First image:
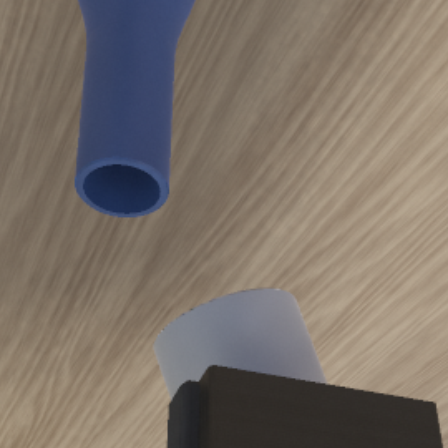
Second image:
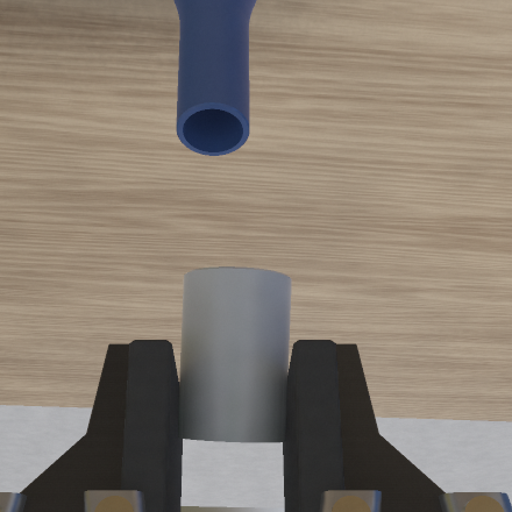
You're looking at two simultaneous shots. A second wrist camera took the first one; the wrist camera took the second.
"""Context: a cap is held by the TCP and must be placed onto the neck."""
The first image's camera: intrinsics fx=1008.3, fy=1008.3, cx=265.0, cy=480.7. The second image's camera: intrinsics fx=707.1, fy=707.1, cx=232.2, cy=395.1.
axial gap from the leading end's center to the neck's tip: 16.6 mm
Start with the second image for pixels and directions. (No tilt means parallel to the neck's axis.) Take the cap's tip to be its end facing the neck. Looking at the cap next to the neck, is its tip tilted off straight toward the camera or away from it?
Its tip is tilted off toward the camera.
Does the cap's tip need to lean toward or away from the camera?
It needs to lean away from the camera.
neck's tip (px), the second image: (213, 131)
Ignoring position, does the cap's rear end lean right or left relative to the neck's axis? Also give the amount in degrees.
left, 2 degrees
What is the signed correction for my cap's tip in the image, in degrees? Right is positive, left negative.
-2°
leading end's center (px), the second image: (237, 276)
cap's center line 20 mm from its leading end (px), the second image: (232, 415)
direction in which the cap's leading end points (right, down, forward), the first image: [-0.33, -0.92, 0.20]
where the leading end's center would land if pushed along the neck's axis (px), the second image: (237, 182)
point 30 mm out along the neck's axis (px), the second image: (210, 324)
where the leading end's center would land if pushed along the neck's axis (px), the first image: (226, 192)
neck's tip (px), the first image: (122, 189)
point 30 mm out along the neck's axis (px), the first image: (105, 441)
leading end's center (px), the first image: (224, 324)
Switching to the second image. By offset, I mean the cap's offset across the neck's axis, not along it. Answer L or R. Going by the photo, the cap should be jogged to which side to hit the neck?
L
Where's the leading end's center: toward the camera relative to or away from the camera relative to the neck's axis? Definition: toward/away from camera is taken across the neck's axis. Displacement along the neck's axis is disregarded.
away
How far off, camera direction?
10.9 mm too far from the camera.
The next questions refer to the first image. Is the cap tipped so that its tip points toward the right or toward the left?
Its tip points toward the left.
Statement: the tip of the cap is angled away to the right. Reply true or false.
false
